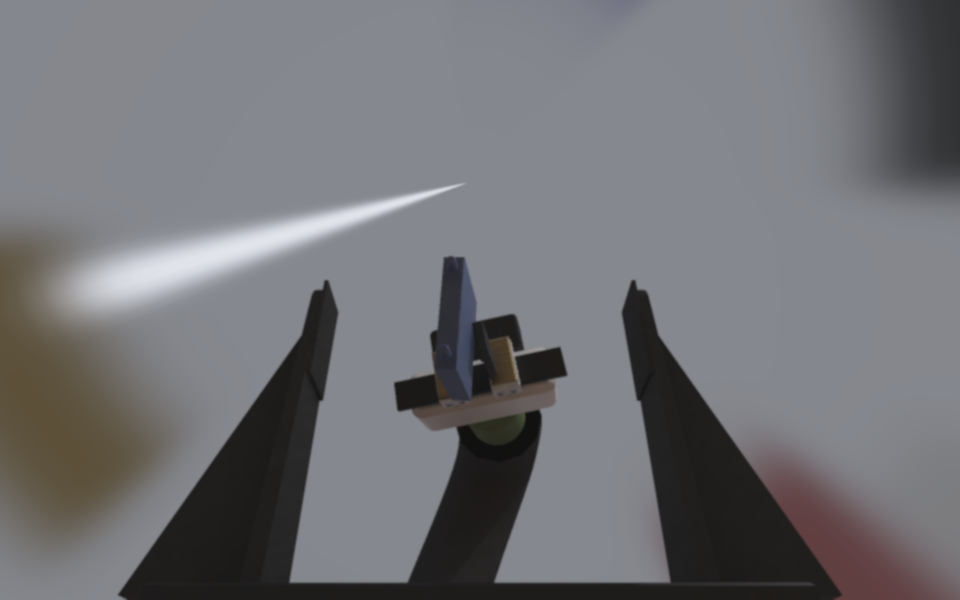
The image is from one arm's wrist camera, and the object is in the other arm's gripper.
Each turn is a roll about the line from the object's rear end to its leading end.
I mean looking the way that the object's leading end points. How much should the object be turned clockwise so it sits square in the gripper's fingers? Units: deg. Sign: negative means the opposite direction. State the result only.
+13
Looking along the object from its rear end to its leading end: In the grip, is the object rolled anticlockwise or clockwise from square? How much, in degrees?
Anticlockwise, 13°
